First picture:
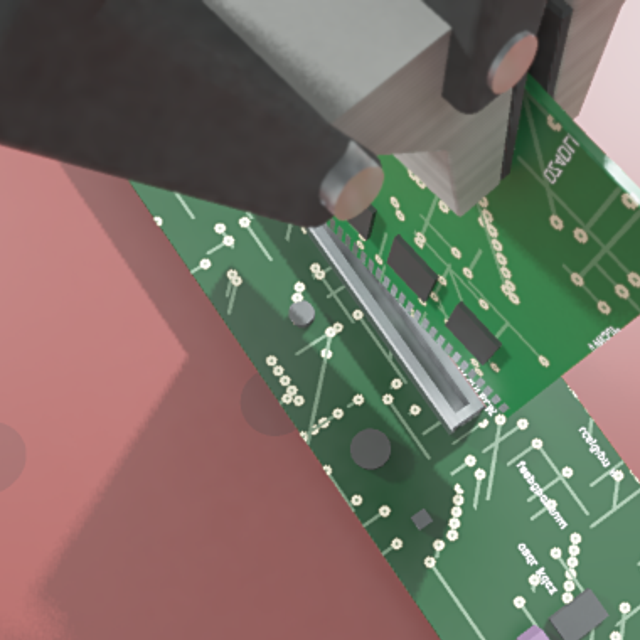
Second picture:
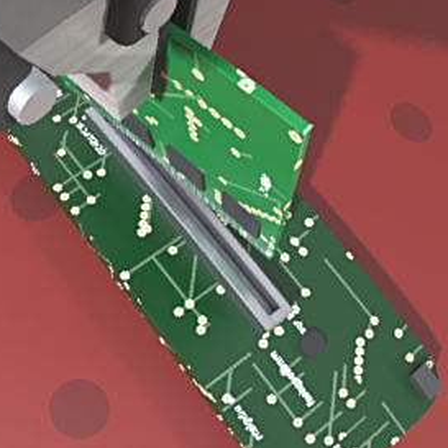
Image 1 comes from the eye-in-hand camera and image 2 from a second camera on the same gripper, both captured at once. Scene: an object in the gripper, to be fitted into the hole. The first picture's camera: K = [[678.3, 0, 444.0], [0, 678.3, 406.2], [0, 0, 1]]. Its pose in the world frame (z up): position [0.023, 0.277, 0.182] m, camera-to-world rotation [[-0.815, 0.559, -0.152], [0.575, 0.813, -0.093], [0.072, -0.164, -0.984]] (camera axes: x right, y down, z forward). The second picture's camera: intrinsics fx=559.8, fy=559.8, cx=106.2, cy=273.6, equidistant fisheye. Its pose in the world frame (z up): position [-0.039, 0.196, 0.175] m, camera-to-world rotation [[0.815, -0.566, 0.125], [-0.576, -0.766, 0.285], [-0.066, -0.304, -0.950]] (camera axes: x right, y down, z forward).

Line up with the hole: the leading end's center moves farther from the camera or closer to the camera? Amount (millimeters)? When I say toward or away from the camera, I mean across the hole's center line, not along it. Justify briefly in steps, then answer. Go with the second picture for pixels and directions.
The second picture: leading end at (163, 161), hole at (183, 200)
The first picture: leading end at (387, 284), hole at (363, 268)
Let g be the gap along the axis, d the offset away from the second picture's camera, and s the offset to the right in the second picture
s ≈ -5.5 mm
In the second picture it looks 8.0 mm out along the axis: 0.43 g + 0.9 d + 0.04 s = 8.0
In the first picture it looks -3.2 mm out along the axis: 0.36 g - 0.9 d + 0.25 s = -3.2
Solving: g = 8.1 mm, d = 5.3 mm
So: Closer, 5.3 mm
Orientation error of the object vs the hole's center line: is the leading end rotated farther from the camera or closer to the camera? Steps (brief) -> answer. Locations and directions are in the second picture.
Leading end at (163, 161)
20 mm back along its center line: (150, 120)
If it were straight, that would be at (165, 110)
The difference has a component of 10.2 px closer to the camera
At about 4.33 px/mm, that's 10.2 / 4.33 = 2.4 mm
Its tail end leans asin(2.4 / 20) = 7° that way, so its leading end points farther from the camera
So: Farther
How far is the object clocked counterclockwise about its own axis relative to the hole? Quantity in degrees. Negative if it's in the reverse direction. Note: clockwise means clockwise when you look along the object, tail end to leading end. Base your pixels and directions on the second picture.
8
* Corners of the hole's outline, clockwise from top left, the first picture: (261, 139), (276, 131), (470, 403), (455, 413)
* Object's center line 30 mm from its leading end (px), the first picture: (418, 191)
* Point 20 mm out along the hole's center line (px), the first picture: (357, 223)
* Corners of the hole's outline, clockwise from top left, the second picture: (96, 110), (107, 103), (280, 307), (269, 316)
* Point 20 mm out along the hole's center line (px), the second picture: (189, 158)
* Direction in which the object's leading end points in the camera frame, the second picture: [0.21, 0.20, 0.96]
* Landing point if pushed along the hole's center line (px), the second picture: (162, 178)
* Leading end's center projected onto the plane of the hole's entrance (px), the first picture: (387, 299)
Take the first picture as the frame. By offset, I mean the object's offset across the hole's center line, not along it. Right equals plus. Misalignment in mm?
4.2 mm
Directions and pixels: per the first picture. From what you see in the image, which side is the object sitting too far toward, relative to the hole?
The right
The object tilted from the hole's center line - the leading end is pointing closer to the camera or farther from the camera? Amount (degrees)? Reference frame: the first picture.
Closer, 5°
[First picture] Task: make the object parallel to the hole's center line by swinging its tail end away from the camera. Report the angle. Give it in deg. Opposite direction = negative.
-5
